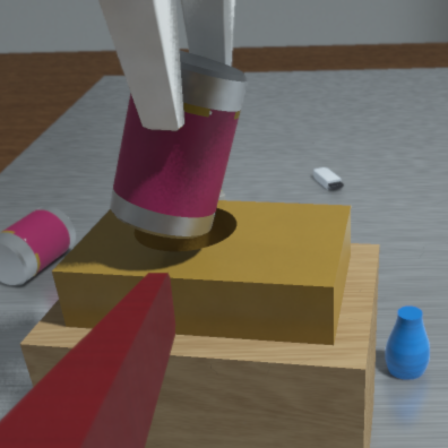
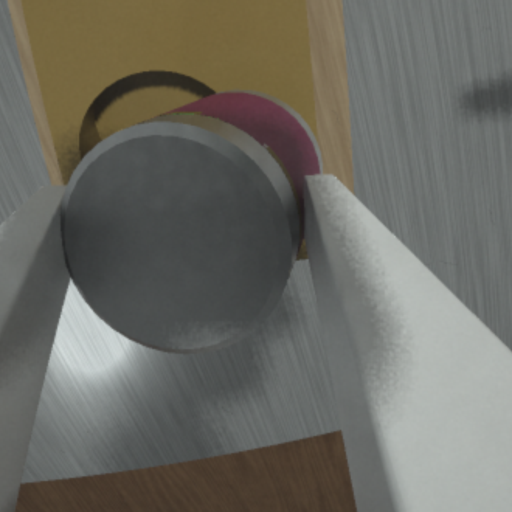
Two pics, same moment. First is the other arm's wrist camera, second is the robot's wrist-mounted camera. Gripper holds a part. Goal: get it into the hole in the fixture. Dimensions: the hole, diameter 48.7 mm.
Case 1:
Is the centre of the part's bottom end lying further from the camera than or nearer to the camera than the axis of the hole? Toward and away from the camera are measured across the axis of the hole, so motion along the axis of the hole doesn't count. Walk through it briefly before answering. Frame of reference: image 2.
Image 2: leading end at [243, 169], hole at [159, 149]
Image 1: leading end at [160, 219], hole at [186, 227]
Let g be the gap along the axis, d the offset away from image 2's camera, and s the offset to the right in image 2
s ≈ 23.9 mm
In image 2 it looks 1.0 mm out along the axis: 0.43 g + 0.89 d - 0.13 s = 1.0
In image 1 it looks 4.4 mm out along the axis: 0.9 g + 0.23 d - 0.37 s = 4.4
Solving: g = 15.4 mm, d = -2.8 mm
So: Nearer
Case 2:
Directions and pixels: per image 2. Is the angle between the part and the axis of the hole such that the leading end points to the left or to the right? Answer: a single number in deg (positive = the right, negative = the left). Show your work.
Leading end at [243, 169]
50 mm back along its center line: [194, 218]
If it were straight, that would be at [251, 277]
The difference has a component of 60.3 px to the left
At about 4.88 px/mm, that's 60.3 / 4.88 = 12.4 mm
Its back end leans asin(12.4 / 50) = 14° that way, so its leading end points to the right
So: 14
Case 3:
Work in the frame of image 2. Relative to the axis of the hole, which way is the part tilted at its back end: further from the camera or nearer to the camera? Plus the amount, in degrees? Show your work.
Leading end at [243, 169]
50 mm back along its center line: [194, 218]
If it were straight, that would be at [251, 277]
The difference has a component of 47.4 px nearer to the camera
At about 4.07 px/mm, that's 47.4 / 4.07 = 11.6 mm
Its back end leans asin(11.6 / 50) = 13° that way, so its leading end points further from the camera
So: 13° nearer
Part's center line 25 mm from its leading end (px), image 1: [172, 164]
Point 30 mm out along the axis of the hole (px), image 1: [178, 167]
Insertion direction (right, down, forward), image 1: [0.03, 0.86, 0.52]
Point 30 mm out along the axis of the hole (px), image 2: [150, 199]
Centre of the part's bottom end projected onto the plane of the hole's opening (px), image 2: [241, 145]
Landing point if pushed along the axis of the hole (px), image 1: [165, 250]
